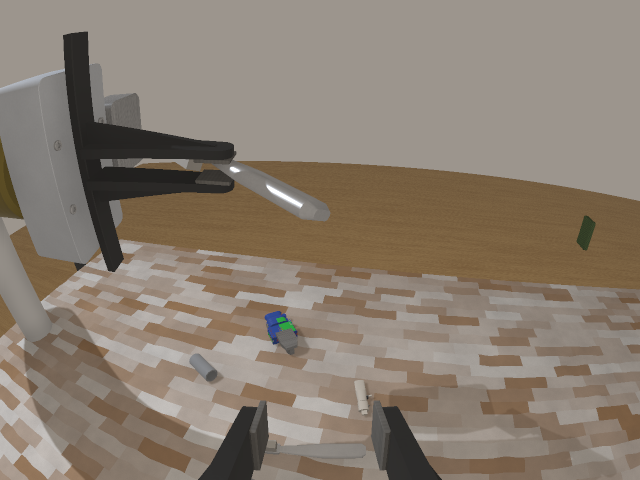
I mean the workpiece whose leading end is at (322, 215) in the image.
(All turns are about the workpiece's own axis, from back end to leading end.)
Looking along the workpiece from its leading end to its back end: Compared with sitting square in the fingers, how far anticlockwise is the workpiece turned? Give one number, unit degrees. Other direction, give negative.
-24
